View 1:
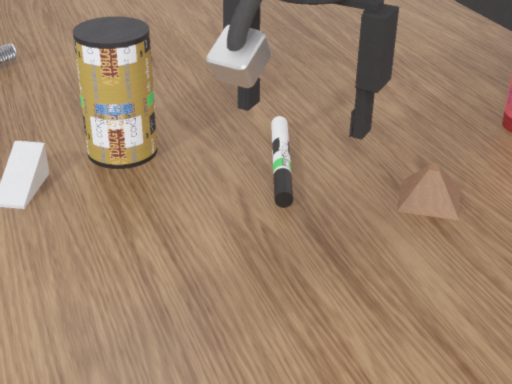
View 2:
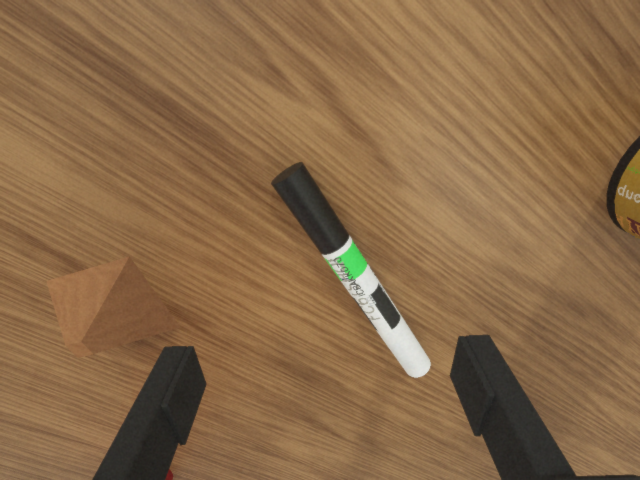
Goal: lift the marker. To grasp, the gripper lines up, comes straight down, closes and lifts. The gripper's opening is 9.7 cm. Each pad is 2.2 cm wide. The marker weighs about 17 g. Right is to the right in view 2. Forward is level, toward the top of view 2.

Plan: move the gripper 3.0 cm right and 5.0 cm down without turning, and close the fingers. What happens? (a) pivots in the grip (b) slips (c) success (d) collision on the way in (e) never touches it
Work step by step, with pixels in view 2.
Open fingertips: (289, 285) and (476, 277)
Their height above the table: 0.5 cm
Way in: clear.
The fingers overlap it by 1.1 cm from their tips.
Width at the pads: 2.7 cm
Once gripped, the pads press on it head-on.
Weight: about 17 g
Center of mass: (363, 285), 0.0 cm horizontally from the middle of where it's gripped
The pads can hold that.
Answer: c

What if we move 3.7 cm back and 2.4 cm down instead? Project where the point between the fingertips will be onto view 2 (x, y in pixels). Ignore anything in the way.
(324, 372)

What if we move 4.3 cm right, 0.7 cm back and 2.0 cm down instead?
(421, 334)

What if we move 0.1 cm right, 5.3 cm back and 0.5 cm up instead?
(326, 449)

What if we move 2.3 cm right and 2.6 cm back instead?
(380, 402)

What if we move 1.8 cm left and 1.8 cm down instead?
(283, 326)

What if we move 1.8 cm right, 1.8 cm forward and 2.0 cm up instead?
(388, 373)

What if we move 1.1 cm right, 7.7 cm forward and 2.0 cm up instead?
(385, 186)
